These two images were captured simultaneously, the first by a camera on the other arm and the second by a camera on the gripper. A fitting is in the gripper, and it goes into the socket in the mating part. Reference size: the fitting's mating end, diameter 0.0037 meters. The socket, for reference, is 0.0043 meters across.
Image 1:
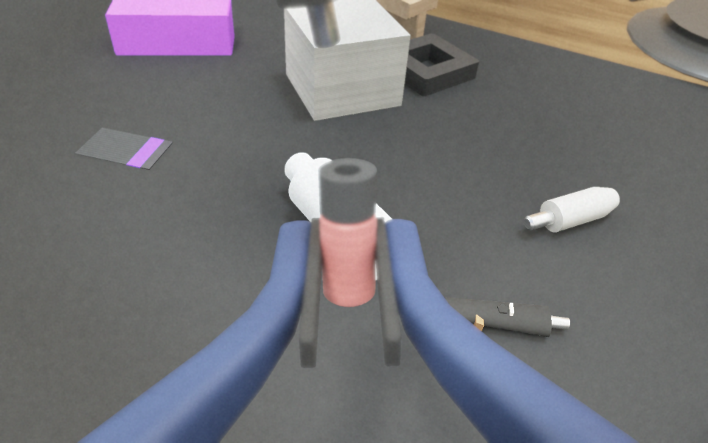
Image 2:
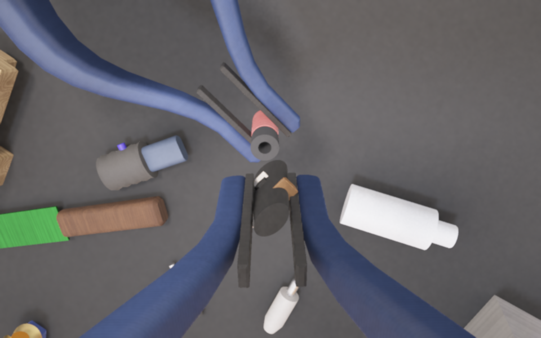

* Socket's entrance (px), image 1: [347, 169]
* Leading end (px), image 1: [327, 42]
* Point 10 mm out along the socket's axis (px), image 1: [346, 108]
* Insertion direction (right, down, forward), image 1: [0.01, 0.87, 0.49]
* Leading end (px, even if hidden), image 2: [270, 171]
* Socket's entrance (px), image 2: [264, 147]
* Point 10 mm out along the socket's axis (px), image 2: [264, 161]
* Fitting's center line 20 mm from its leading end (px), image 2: [270, 191]
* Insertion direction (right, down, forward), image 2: [-0.01, -0.46, 0.89]
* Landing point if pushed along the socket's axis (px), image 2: [269, 142]
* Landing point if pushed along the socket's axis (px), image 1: [331, 171]

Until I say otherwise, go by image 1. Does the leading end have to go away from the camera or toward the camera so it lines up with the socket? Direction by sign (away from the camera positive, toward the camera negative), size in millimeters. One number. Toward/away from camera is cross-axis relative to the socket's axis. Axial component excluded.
0.3

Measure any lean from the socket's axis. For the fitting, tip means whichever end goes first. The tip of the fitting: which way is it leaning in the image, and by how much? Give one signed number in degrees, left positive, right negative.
-10°

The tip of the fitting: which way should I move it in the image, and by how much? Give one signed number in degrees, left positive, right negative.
10°

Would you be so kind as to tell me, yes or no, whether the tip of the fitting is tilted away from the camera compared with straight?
Yes

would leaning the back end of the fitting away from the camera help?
yes
